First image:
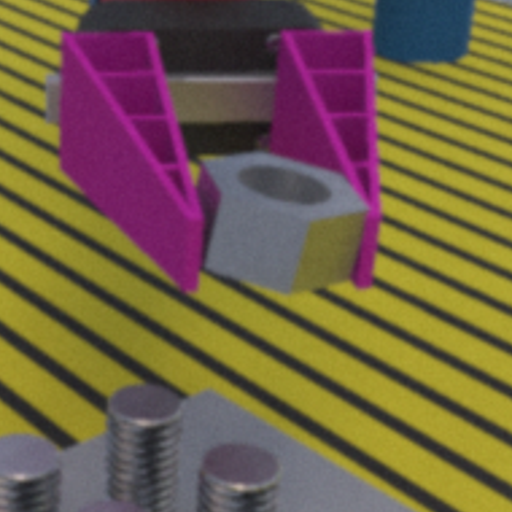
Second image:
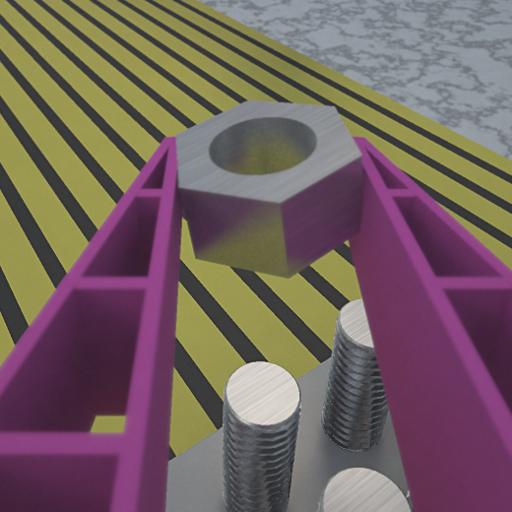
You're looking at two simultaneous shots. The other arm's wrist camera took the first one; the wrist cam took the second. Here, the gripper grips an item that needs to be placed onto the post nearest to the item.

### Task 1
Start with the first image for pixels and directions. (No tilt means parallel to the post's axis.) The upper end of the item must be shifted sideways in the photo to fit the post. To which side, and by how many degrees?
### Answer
Left, 9°
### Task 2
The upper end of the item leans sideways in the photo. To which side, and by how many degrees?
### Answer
Right, 9°
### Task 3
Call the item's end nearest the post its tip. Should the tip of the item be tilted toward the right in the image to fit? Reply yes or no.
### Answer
yes
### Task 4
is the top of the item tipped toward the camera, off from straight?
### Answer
no
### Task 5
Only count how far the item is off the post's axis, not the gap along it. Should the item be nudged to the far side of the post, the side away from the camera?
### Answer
Yes
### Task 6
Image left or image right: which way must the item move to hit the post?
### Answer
Image left
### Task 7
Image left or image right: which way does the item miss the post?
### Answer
Image right
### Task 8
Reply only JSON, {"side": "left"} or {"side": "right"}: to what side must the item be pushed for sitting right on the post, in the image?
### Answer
{"side": "left"}
